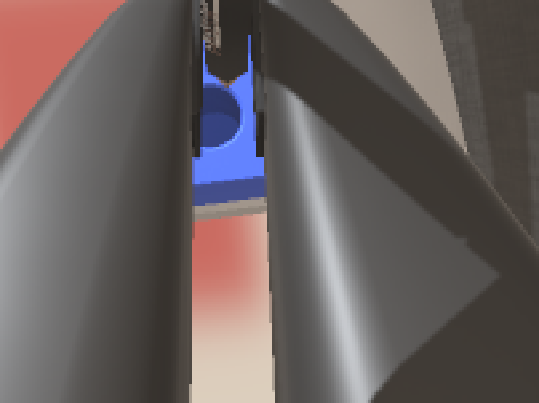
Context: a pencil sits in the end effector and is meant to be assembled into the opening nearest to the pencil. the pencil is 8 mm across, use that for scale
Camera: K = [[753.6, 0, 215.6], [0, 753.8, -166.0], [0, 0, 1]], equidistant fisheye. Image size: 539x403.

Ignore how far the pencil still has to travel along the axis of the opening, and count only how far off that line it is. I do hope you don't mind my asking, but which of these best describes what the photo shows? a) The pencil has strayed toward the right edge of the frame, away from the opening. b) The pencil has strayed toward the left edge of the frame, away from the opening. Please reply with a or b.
a
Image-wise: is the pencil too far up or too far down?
Too far down
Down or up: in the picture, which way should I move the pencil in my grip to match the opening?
up
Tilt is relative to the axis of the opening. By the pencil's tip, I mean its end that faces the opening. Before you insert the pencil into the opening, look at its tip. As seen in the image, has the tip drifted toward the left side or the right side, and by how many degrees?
The left side, 1.7 degrees
